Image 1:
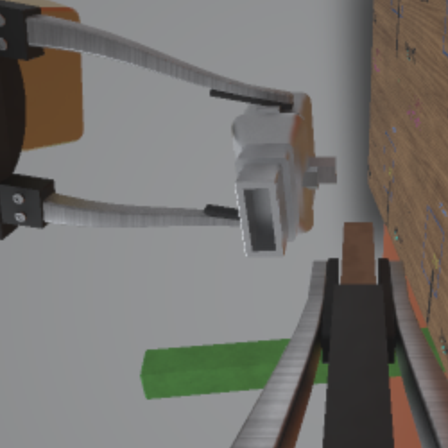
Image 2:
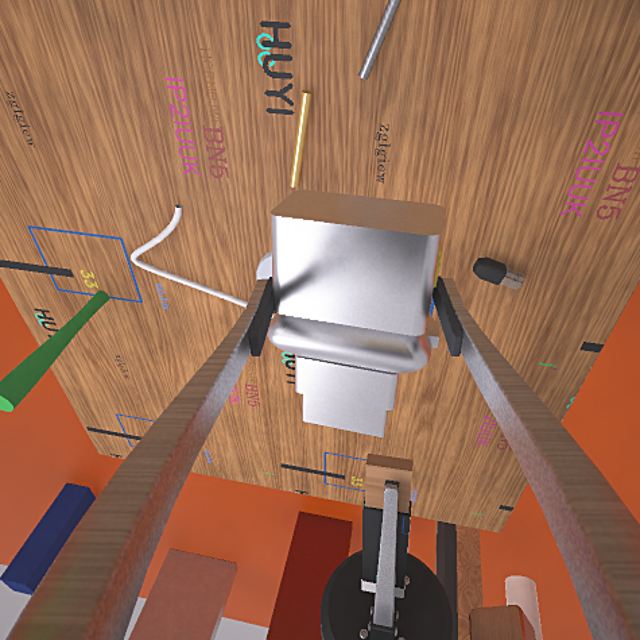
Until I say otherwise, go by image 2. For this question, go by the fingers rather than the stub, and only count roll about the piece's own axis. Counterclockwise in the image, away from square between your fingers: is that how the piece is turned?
No
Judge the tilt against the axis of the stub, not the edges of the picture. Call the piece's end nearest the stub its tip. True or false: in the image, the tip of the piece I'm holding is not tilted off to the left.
False
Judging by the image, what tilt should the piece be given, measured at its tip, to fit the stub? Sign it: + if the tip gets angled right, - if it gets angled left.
4°
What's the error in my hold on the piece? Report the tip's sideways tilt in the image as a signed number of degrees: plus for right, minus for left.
-4°
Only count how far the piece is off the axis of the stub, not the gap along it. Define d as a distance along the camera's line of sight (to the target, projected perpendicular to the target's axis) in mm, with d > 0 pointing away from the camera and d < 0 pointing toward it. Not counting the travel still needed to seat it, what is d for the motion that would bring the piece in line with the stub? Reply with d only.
30.7
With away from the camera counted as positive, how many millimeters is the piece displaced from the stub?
-30.7 mm
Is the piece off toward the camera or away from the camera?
toward the camera
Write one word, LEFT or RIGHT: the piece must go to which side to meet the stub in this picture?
RIGHT
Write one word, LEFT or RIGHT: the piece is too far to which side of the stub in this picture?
LEFT
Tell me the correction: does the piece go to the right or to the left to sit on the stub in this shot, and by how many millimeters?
To the right, 17.5 millimeters
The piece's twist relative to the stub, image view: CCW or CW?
CW
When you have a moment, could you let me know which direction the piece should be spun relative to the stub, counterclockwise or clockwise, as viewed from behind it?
Counterclockwise
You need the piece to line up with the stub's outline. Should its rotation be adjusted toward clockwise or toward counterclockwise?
It should be adjusted toward counterclockwise.
